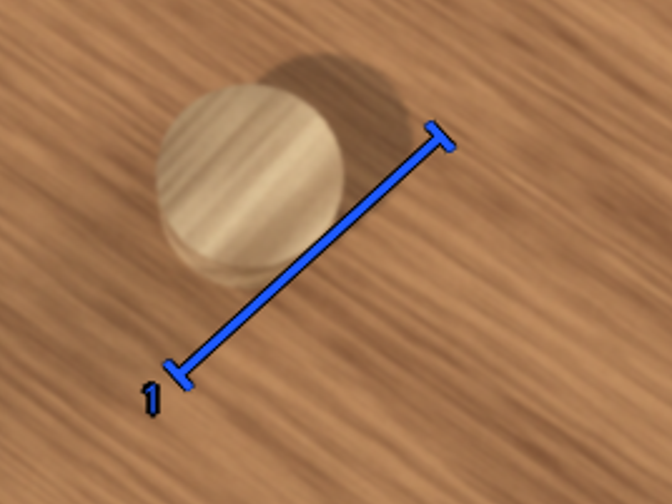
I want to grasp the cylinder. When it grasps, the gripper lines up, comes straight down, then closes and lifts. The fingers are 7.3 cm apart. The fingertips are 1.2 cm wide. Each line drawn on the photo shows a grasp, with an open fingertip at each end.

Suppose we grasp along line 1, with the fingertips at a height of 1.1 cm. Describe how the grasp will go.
It slips out as the fingers close.
